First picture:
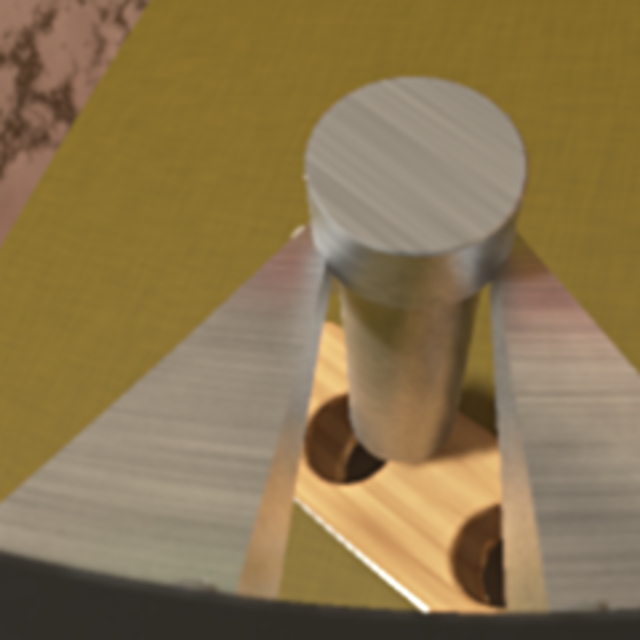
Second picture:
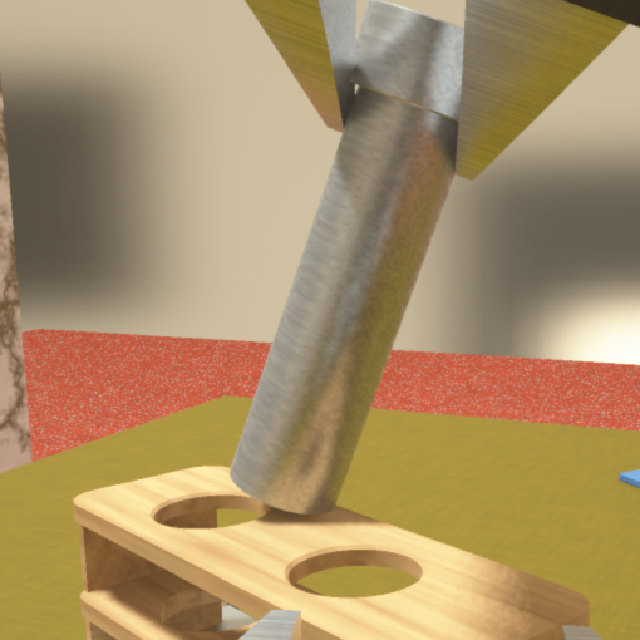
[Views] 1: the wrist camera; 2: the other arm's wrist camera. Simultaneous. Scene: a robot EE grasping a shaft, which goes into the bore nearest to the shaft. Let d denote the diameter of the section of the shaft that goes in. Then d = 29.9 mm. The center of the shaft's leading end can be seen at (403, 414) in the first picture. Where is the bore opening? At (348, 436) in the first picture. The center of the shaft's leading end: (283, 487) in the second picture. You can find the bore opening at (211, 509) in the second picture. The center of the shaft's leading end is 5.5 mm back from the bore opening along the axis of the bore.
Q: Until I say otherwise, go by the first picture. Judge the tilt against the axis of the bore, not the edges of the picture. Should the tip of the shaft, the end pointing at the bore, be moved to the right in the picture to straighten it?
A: Yes
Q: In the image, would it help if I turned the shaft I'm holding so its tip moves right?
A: Yes
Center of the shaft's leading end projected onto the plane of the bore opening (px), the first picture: (409, 421)
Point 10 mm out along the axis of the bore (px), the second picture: (209, 473)
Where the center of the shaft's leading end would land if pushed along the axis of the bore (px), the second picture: (284, 506)
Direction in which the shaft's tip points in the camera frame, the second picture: [-0.34, 0.92, 0.22]
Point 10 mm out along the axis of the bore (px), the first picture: (335, 425)
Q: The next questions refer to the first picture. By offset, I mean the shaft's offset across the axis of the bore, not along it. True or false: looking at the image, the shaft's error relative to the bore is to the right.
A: True
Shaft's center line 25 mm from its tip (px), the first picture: (405, 383)
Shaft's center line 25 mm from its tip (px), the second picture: (312, 402)
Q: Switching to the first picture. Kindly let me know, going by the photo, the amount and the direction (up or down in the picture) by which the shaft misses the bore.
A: Up, 3 mm
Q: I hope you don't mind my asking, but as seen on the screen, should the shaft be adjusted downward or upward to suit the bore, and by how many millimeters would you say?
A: Downward, 3 mm
